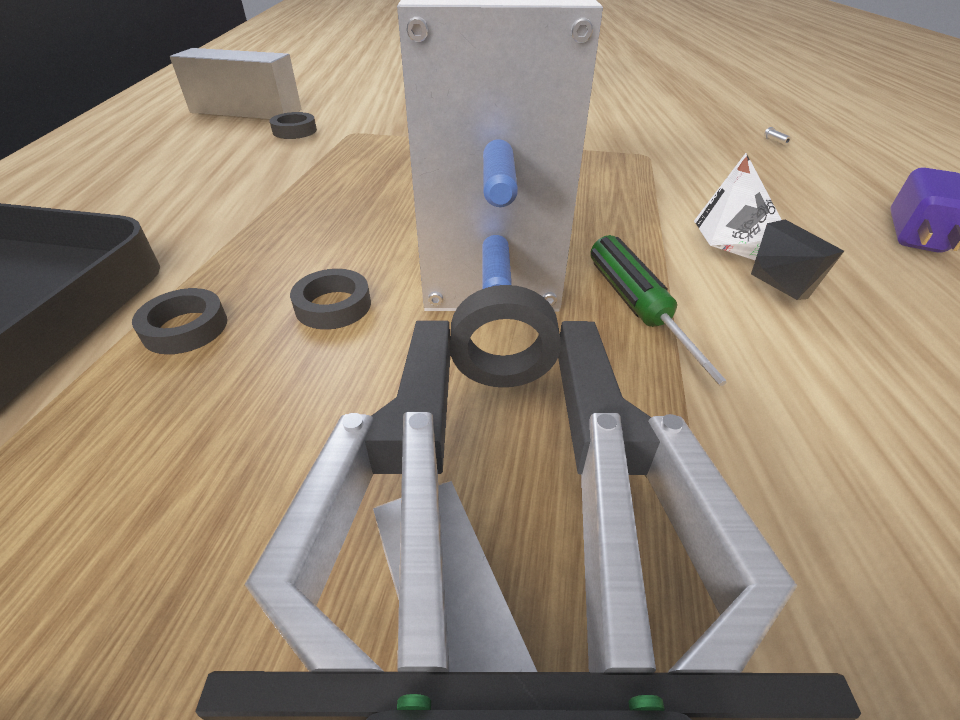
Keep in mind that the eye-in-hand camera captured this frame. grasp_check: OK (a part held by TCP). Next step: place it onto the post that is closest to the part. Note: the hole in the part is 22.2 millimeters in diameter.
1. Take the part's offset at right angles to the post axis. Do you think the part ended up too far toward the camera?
Yes

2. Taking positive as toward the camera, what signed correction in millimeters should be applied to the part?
-1.5 mm

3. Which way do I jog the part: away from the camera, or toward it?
away

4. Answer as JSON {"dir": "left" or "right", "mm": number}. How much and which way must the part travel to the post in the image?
{"dir": "left", "mm": 1.6}

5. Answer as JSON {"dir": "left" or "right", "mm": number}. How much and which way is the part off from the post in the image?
{"dir": "right", "mm": 1.6}

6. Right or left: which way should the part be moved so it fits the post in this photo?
left
